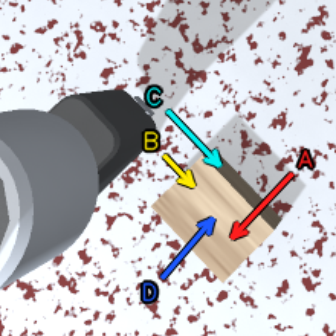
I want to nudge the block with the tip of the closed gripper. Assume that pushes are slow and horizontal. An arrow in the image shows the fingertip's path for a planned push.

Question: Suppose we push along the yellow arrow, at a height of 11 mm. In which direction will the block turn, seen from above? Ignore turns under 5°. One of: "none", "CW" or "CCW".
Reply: none
